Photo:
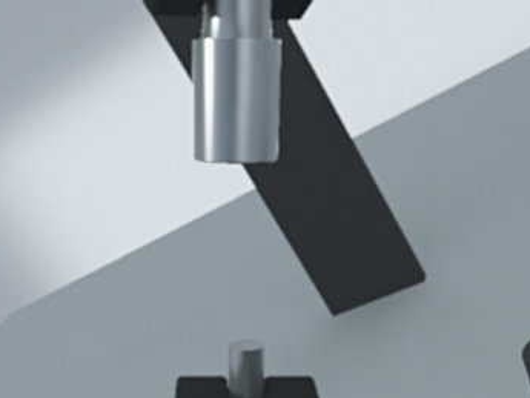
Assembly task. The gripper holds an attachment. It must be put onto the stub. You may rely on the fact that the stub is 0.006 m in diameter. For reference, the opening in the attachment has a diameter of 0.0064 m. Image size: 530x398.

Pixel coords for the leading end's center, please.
(235, 160)
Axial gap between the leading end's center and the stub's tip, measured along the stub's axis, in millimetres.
30 mm
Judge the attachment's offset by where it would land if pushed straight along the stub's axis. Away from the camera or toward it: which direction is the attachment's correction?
Toward the camera.
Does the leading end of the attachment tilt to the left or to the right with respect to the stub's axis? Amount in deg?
1° left
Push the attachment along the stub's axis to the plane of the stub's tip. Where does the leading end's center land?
(235, 339)
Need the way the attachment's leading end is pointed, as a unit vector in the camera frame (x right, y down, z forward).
[0.00, 0.94, 0.34]
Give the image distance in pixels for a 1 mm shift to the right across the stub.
6.0
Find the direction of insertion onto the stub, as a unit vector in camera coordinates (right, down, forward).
[0.01, 0.94, 0.34]
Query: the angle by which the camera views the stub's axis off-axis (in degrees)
73
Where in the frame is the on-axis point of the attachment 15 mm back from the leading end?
(236, 58)
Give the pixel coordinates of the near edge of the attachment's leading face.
(235, 164)
